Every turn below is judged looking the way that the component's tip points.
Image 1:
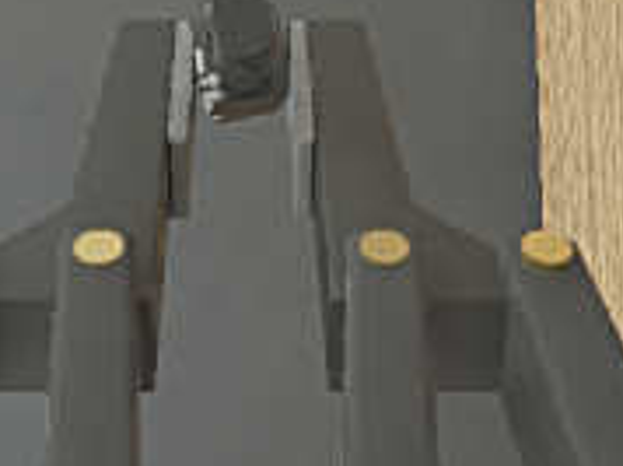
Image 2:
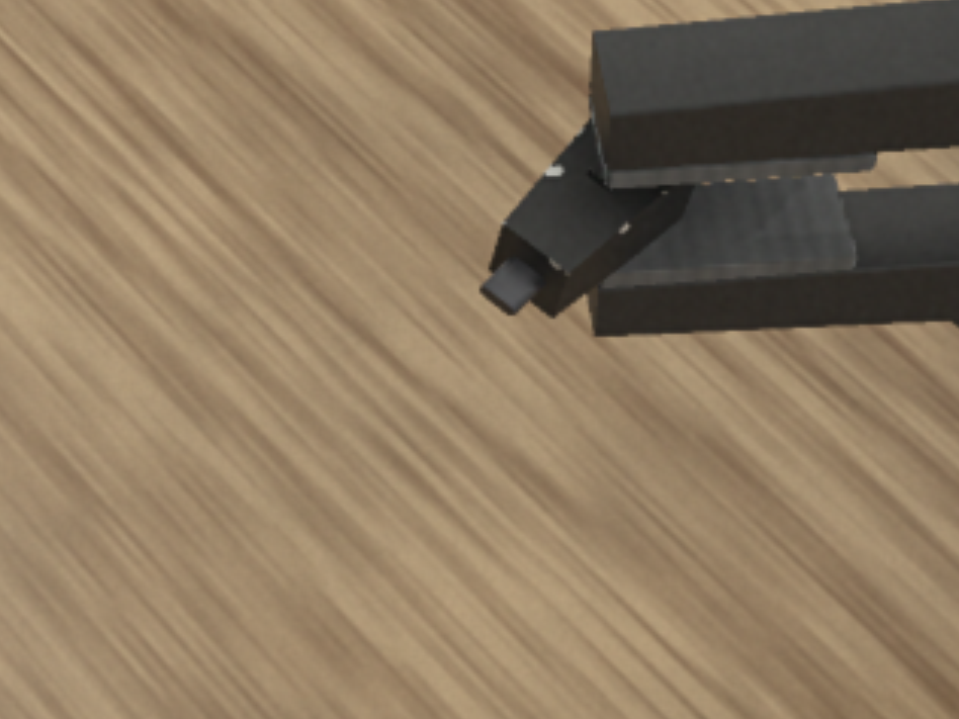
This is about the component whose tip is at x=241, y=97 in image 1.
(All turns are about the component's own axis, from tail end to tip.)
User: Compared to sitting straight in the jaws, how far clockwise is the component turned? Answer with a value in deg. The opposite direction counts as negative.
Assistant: -12
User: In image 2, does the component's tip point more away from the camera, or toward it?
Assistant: toward
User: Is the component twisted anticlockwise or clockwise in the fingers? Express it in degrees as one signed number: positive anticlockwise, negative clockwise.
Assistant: 12
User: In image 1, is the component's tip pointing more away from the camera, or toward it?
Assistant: away
